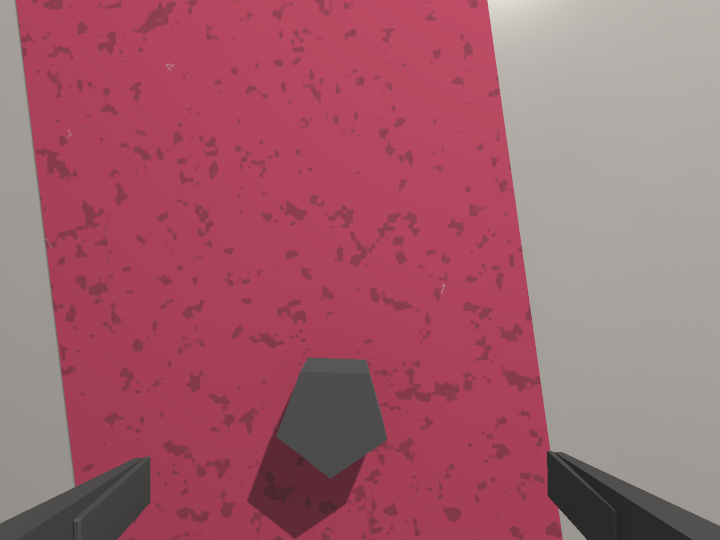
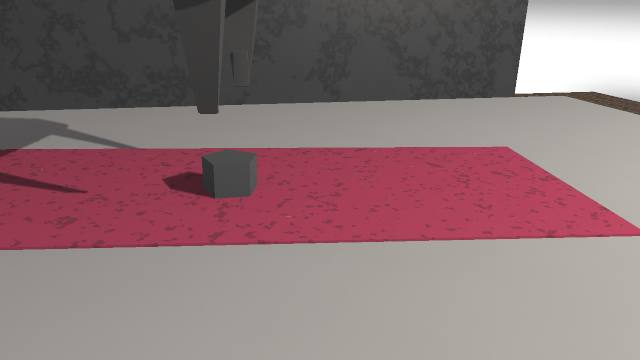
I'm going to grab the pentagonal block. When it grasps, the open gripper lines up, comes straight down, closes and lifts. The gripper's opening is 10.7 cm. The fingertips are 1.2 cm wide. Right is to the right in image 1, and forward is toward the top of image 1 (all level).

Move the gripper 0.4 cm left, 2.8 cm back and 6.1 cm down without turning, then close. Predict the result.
It slips out as the fingers close.

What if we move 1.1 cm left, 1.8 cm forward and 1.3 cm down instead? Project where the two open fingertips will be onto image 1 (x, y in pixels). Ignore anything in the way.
[137, 398] and [490, 394]

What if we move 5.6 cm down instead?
[220, 409] and [481, 406]

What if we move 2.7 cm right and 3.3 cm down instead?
[276, 430] and [576, 426]

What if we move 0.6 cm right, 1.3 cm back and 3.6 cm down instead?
[217, 464] and [515, 460]

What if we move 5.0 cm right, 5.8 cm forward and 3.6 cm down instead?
[340, 265] and [630, 264]
